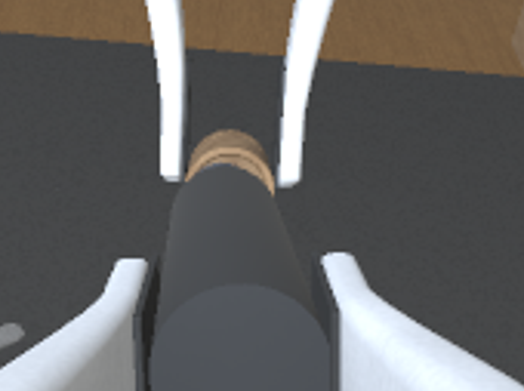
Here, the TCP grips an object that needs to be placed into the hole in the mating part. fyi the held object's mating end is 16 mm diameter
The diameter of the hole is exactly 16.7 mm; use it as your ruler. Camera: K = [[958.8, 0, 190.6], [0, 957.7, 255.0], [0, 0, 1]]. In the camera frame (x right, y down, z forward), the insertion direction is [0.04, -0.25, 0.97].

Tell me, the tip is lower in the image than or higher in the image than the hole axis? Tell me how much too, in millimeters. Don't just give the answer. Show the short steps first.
Tip at (222, 196), hole at (229, 192)
Gap along the axis ≈ 7.6 mm
Pushed straight in, it lands at (222, 190)
Its miss has a component of 2.4 px toward the top of the picture
Scale that way ≈ 4.26 px/mm
Offset = 2.4 / 4.26 = 0.6 mm
Final answer: 0.6 mm higher
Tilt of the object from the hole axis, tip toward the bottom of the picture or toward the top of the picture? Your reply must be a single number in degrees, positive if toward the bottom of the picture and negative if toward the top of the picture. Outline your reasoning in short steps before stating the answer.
Tip at (222, 196)
50 mm back along its center line: (227, 251)
If it were straight, that would be at (220, 251)
The difference has a component of 0.1 px toward the top of the picture
At about 5.61 px/mm, that's 0.1 / 5.61 = 0.0 mm
Its back end leans asin(0.0 / 50) = 0° that way
Final answer: 0
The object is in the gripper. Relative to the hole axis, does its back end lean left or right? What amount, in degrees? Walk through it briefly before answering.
Tip at (222, 196)
50 mm back along its center line: (227, 251)
If it were straight, that would be at (220, 251)
The difference has a component of 7.6 px right
At about 5.79 px/mm, that's 7.6 / 5.79 = 1.3 mm
Its back end leans asin(1.3 / 50) = 1° that way, so its tip points left
Final answer: 1 degree right
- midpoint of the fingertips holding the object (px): (235, 299)
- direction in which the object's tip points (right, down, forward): [0.01, -0.25, 0.97]
